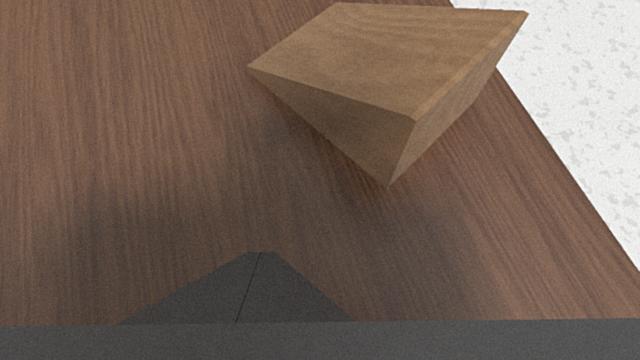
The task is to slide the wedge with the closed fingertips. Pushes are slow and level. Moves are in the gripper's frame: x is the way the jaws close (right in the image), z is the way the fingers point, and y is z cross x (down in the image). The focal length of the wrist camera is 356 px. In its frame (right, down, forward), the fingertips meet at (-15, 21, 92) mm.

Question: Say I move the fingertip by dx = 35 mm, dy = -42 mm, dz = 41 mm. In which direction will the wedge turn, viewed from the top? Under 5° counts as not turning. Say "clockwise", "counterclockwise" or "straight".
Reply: straight

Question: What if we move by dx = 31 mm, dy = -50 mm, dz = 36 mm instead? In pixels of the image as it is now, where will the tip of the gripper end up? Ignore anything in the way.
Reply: (368, 55)

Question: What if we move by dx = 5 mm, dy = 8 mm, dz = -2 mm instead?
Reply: (281, 291)

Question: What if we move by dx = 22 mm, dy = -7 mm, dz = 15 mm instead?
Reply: (344, 211)

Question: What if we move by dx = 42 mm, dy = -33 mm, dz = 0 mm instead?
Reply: (438, 134)
